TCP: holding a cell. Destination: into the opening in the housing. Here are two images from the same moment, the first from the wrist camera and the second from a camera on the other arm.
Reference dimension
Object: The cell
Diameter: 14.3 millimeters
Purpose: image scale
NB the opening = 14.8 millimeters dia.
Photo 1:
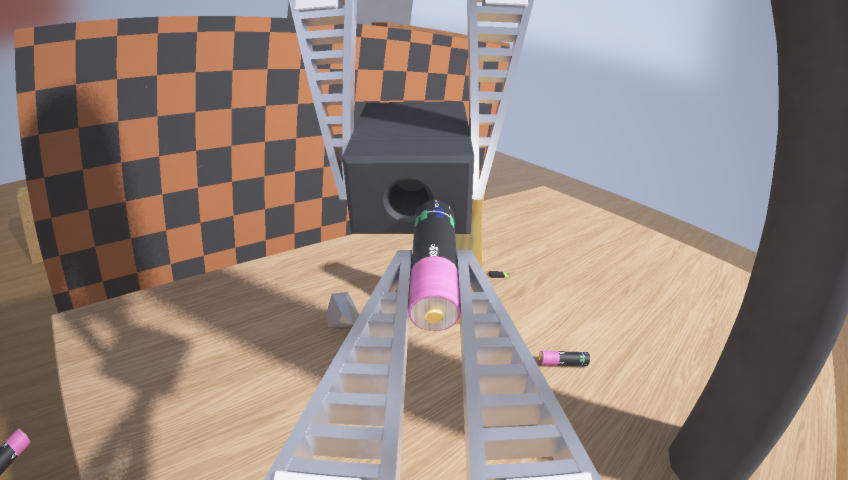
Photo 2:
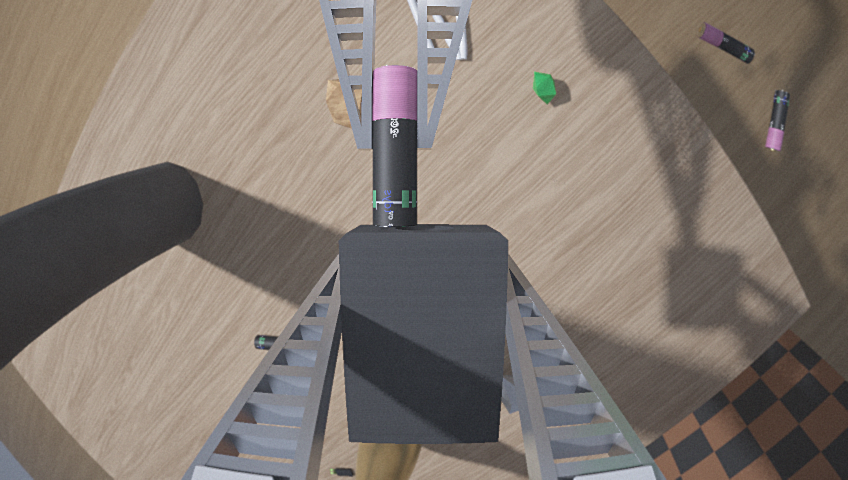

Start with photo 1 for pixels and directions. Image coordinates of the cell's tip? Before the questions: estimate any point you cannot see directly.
(434, 217)
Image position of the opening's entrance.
(408, 200)
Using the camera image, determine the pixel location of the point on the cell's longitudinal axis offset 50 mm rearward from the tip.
(434, 314)
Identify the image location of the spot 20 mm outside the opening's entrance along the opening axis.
(405, 232)
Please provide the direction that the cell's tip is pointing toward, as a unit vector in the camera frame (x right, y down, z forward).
[0.02, -0.56, 0.83]
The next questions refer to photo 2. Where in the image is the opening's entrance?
(424, 227)
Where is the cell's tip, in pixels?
(395, 225)
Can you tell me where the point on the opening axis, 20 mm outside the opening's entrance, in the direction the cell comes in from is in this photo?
(424, 161)
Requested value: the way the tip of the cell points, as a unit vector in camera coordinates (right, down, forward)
[0.00, 0.99, 0.10]
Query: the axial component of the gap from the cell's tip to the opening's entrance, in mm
0 mm
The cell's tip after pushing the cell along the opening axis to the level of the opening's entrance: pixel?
(395, 225)
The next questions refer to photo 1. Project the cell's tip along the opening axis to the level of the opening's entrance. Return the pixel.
(434, 216)
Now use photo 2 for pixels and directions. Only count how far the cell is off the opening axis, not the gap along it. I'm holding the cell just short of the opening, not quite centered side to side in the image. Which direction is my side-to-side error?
Leftward.
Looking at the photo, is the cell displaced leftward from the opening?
Yes
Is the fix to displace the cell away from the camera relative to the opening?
No
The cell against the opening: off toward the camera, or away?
away
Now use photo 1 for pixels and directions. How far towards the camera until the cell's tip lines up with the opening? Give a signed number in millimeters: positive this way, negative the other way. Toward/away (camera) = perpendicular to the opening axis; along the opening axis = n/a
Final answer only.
+6
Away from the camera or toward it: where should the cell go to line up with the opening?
Toward it
